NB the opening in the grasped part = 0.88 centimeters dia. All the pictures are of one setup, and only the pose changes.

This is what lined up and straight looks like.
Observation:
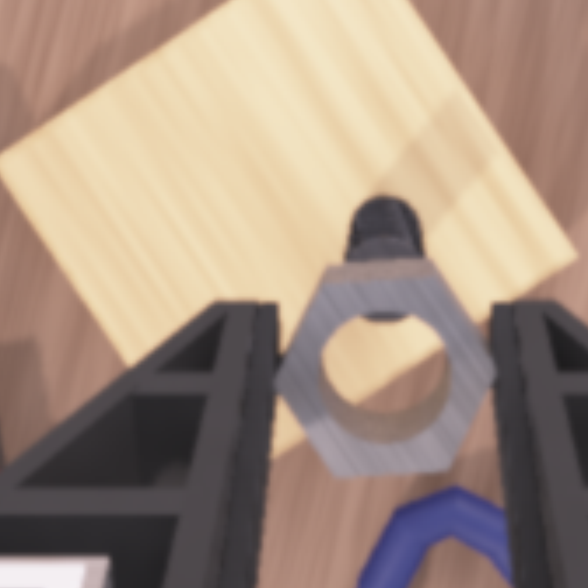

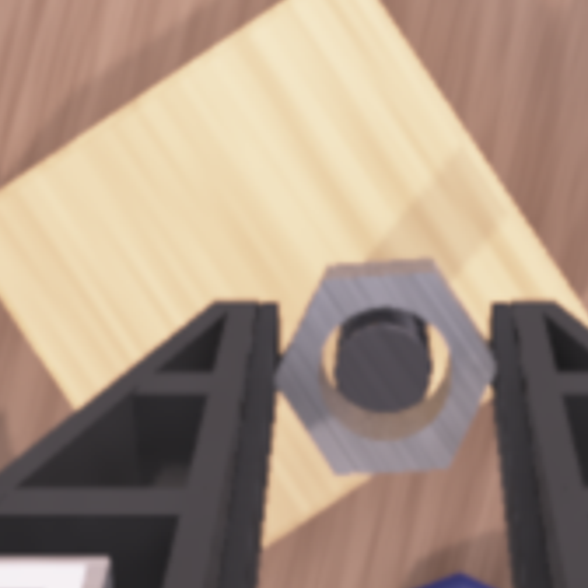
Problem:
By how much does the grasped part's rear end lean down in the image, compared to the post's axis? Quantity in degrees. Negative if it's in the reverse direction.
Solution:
-2
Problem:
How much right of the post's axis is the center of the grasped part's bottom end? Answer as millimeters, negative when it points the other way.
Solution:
0
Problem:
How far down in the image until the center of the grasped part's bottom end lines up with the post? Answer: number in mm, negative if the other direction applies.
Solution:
4
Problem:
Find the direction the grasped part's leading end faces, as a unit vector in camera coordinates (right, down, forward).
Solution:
[0.00, 0.02, 1.00]
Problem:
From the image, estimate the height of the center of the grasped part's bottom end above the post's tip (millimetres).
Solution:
10

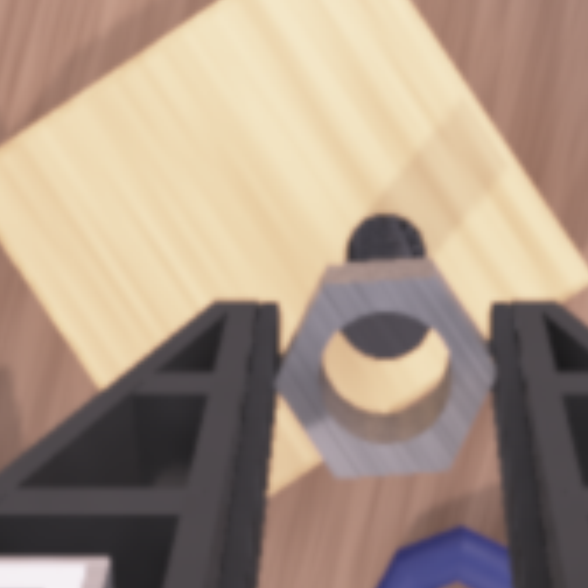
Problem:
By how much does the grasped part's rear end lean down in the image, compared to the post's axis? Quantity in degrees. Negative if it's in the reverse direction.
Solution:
0
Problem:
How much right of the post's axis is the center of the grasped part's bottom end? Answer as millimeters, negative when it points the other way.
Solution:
0
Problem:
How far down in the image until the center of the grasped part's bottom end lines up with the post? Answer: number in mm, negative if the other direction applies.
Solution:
0
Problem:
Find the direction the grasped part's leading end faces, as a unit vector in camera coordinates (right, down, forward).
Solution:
[-0.01, -0.03, 1.00]
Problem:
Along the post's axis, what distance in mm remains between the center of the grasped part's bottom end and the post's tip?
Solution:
Hard to tell from nearly end-on: roughly 10 to 22 mm. A side view would settle it.

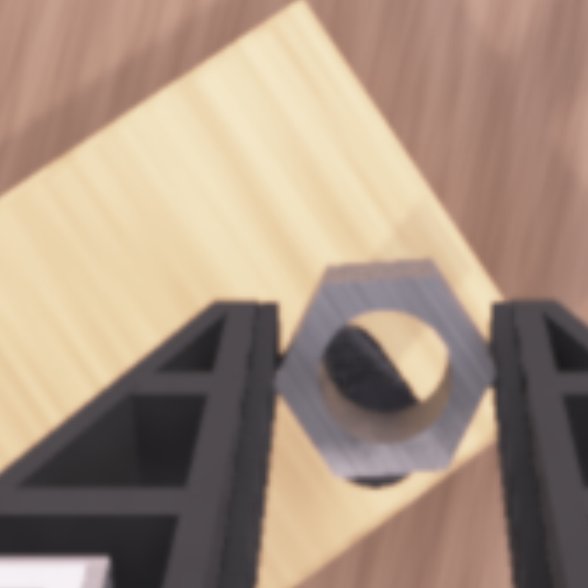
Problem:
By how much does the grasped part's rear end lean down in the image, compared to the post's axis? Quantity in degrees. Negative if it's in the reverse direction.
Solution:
4
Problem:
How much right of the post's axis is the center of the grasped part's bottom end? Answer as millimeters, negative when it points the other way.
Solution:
0
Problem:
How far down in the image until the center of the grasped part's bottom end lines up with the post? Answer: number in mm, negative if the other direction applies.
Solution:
6
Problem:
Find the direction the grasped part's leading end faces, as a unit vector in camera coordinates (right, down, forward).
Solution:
[0.00, -0.02, 1.00]
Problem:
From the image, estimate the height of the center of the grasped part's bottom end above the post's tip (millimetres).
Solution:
1

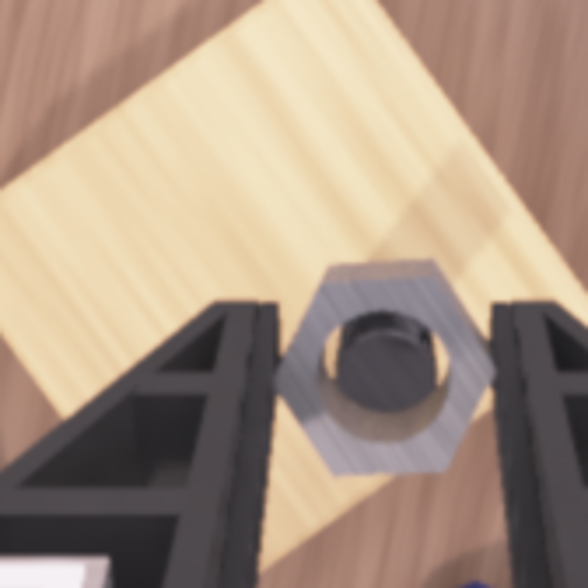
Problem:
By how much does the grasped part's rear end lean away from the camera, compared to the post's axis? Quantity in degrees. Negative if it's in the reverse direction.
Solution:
-1
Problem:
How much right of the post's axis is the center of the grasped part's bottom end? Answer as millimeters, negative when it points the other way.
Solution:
0
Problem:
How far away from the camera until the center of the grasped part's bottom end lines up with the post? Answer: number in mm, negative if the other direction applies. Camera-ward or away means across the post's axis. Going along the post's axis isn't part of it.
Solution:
4
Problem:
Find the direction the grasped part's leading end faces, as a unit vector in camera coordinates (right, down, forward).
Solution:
[0.03, -0.02, 1.00]
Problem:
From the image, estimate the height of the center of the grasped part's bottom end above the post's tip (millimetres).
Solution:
5

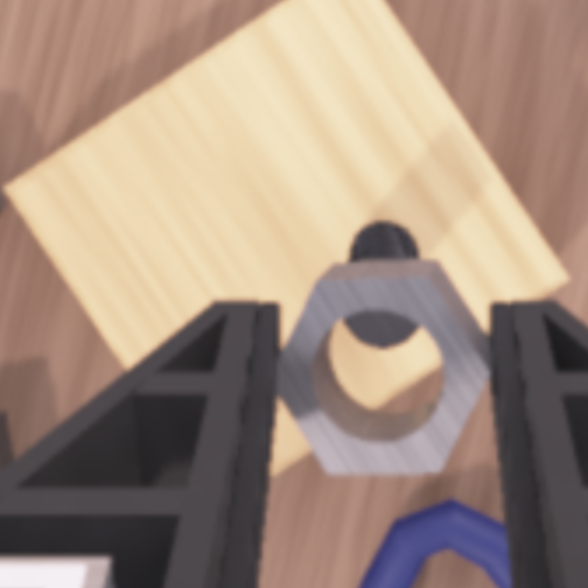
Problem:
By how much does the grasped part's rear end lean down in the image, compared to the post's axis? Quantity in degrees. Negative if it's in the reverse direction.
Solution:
-1
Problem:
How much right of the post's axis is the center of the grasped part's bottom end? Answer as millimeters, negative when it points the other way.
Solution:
1
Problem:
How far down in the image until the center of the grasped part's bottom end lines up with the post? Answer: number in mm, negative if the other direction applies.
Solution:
4
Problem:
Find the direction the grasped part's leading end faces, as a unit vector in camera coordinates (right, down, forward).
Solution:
[0.14, -0.01, 0.99]
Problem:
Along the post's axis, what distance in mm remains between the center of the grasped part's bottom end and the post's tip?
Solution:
Hard to tell from nearly end-on: roughly 27 to 41 mm. A side view would settle it.

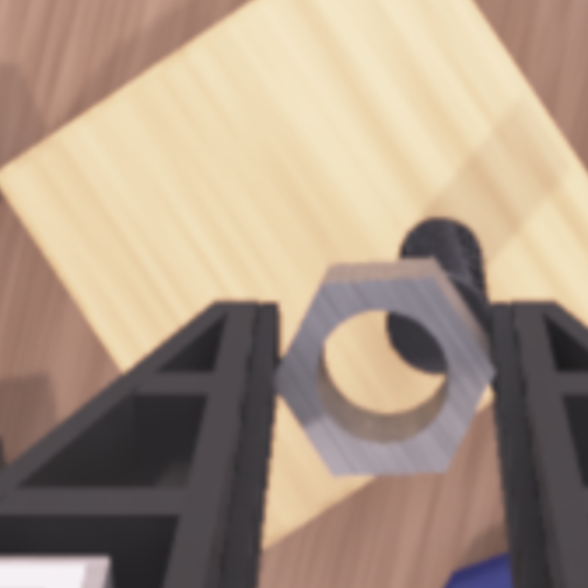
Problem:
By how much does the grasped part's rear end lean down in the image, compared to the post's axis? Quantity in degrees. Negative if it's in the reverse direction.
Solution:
0
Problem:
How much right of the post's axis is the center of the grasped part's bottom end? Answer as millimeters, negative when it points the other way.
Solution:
-4
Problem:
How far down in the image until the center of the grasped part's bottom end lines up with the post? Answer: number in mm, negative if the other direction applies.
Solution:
-1
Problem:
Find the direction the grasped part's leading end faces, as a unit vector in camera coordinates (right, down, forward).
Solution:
[0.05, -0.02, 1.00]
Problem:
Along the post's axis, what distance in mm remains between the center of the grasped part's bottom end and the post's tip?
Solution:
Hard to tell from nearly end-on: roughly 3 to 14 mm. A side view would settle it.
